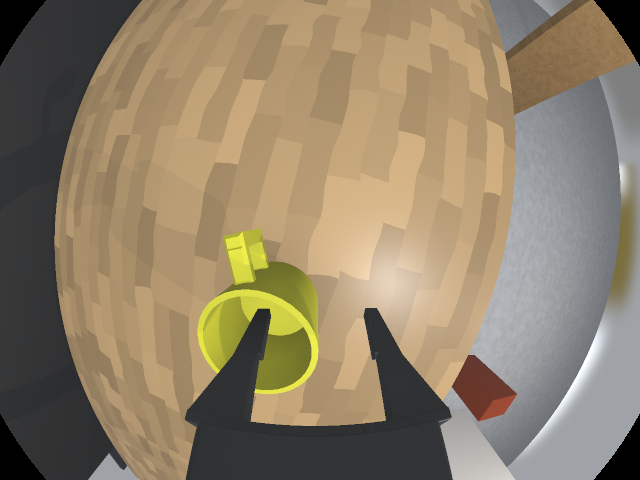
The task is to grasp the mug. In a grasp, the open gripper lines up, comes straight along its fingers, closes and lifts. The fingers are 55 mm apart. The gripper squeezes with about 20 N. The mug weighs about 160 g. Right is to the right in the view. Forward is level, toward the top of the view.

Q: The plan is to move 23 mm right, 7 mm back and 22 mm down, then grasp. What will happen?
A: A finger hits the mug on the way in.

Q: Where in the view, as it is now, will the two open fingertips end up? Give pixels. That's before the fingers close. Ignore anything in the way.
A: (311, 309) and (389, 307)

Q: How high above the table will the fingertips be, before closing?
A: 34 mm

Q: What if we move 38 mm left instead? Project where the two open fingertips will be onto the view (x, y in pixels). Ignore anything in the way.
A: (212, 308) and (299, 312)

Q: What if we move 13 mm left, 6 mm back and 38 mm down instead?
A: (264, 298) and (336, 299)

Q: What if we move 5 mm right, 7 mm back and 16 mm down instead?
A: (283, 312) and (366, 311)

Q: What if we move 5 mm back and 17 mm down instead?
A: (275, 309) and (358, 308)
